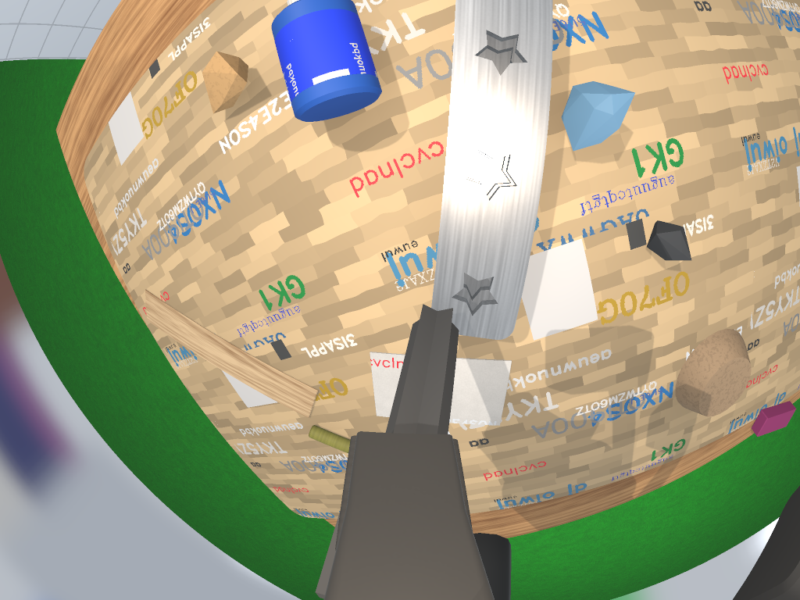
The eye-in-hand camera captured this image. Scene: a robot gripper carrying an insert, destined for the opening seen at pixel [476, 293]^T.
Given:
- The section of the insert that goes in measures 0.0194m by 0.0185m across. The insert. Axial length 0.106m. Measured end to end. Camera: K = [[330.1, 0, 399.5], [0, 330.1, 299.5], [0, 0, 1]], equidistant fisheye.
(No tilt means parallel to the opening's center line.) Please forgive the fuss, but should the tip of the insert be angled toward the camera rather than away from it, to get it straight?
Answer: No

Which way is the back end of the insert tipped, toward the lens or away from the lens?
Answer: Away from the lens

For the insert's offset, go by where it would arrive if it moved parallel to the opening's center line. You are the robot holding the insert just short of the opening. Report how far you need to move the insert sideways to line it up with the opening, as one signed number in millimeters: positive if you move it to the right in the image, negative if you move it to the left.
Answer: +15.5 mm

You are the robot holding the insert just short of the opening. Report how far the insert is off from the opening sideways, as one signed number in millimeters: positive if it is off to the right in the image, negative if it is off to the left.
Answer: -15.5 mm

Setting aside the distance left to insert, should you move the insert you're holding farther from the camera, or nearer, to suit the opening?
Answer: Nearer
